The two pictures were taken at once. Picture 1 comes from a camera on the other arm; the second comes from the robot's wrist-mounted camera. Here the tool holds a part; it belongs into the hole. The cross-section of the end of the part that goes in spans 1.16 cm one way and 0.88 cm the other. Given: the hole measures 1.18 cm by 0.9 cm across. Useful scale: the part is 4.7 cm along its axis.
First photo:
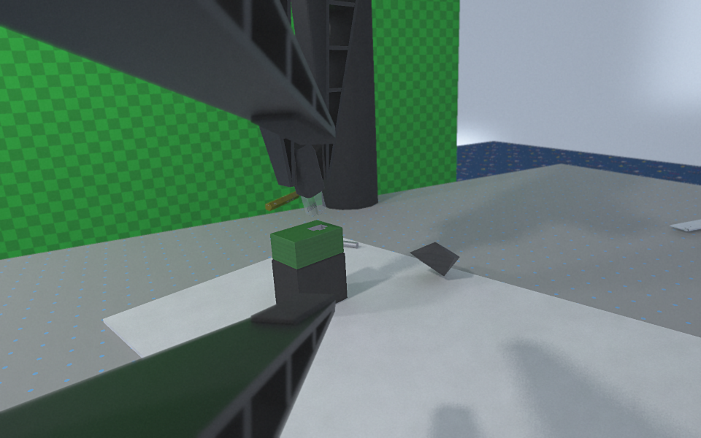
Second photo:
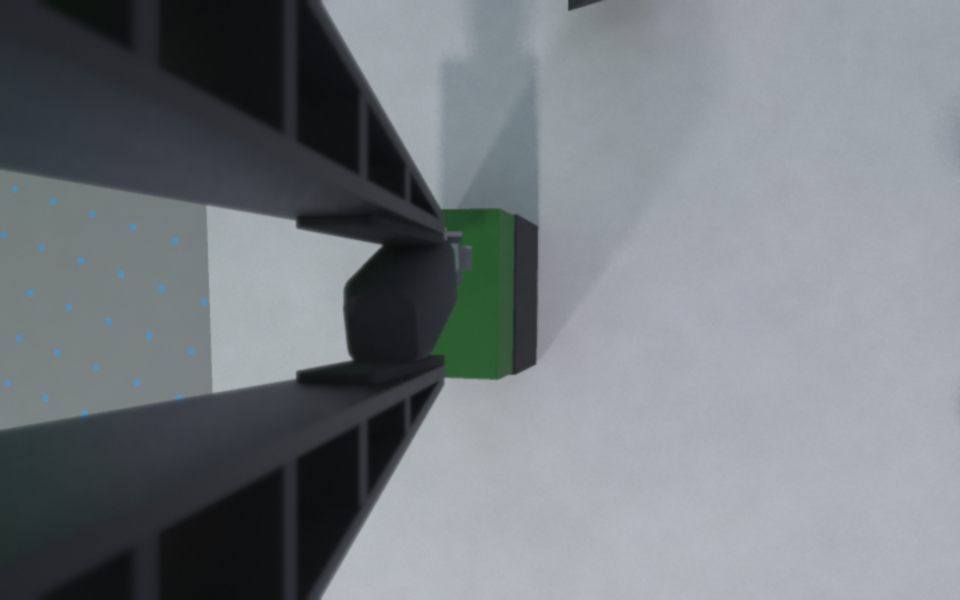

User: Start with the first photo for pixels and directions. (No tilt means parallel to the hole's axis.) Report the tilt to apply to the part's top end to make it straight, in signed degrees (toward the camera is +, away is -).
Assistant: -16°
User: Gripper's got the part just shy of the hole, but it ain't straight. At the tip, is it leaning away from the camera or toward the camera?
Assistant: Away
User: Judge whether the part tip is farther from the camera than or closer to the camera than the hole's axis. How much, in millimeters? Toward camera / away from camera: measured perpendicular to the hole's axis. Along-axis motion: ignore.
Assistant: 0 mm
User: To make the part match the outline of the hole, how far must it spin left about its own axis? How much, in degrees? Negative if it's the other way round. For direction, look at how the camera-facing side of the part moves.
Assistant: 1
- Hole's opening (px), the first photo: (317, 227)
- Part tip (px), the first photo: (316, 211)
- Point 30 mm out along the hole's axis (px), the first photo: (314, 181)
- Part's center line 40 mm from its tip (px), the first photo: (300, 154)
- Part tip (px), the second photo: (432, 255)
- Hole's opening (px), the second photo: (446, 258)
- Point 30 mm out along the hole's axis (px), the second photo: (403, 250)
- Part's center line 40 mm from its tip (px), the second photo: (390, 316)
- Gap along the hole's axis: 11 mm
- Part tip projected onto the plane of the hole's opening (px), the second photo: (446, 258)
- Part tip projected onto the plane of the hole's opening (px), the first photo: (317, 227)
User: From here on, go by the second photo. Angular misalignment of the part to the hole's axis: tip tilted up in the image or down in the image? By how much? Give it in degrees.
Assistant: Up, 16 deg
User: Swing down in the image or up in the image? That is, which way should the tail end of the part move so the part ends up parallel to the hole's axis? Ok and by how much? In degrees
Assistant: Up, 16 deg
